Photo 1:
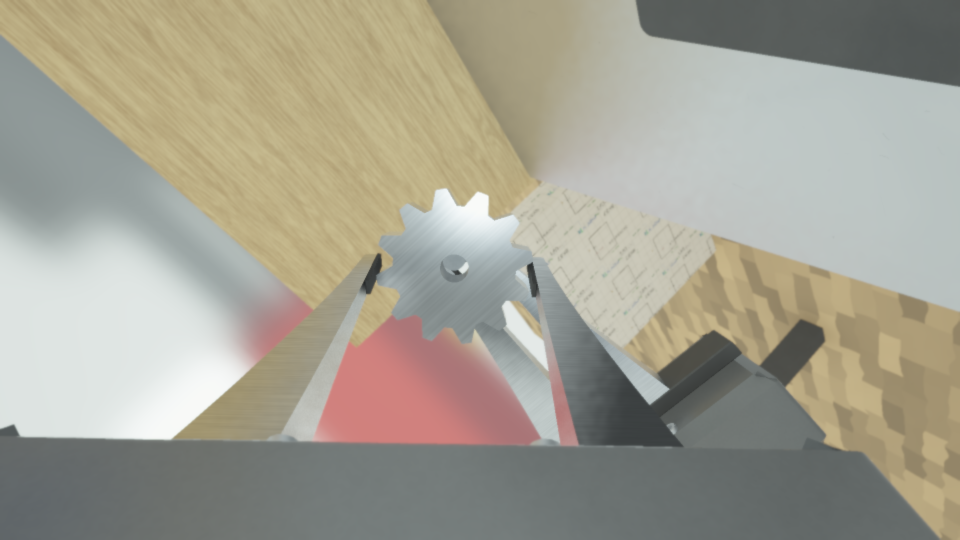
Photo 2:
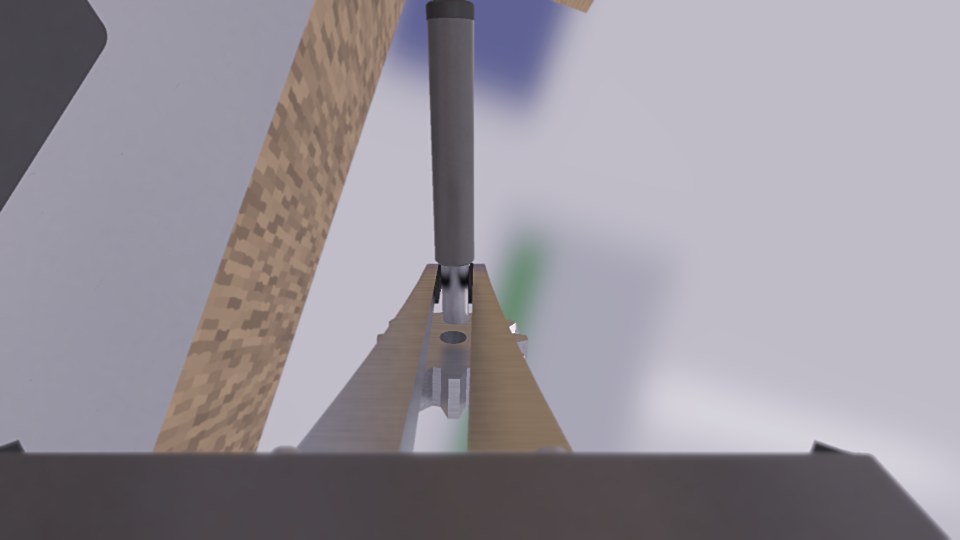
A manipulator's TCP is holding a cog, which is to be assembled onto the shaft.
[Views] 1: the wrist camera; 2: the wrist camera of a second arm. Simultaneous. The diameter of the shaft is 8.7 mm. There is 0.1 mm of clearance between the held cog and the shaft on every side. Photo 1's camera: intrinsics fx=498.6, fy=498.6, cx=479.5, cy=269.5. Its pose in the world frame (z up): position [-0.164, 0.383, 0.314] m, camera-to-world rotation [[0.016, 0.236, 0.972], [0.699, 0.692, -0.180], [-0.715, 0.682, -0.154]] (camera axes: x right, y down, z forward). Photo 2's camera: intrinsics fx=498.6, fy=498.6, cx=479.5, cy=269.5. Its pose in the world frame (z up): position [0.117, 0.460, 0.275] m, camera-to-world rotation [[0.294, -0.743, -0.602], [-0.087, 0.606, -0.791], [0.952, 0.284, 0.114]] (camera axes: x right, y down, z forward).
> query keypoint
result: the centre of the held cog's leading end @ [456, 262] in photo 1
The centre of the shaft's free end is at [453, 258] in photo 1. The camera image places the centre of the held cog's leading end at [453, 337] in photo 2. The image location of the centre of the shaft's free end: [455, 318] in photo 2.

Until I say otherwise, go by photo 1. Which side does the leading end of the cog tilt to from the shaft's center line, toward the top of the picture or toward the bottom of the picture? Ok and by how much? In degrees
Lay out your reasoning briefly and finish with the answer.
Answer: Leading end at [456, 262]
10 mm back along its center line: [454, 266]
If it were straight, that would be at [453, 267]
The difference has a component of 1.0 px toward the top of the picture
At about 3.07 px/mm, that's 1.0 / 3.07 = 0.3 mm
Its back end leans asin(0.3 / 10) = 2° that way, so its leading end points toward the bottom of the picture
Answer: 2 degrees down
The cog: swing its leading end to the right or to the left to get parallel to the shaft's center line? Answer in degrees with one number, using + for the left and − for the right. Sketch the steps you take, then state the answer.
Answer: Leading end at [456, 262]
10 mm back along its center line: [454, 266]
If it were straight, that would be at [453, 267]
The difference has a component of 0.9 px to the right
At about 3.12 px/mm, that's 0.9 / 3.12 = 0.3 mm
Its back end leans asin(0.3 / 10) = 2° that way, so its leading end points to the left
Answer: -2
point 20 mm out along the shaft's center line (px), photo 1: [448, 269]
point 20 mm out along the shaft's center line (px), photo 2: [456, 371]
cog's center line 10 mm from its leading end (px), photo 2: [452, 363]
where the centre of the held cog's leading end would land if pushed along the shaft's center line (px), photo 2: [452, 319]
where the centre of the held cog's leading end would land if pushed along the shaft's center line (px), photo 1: [457, 258]
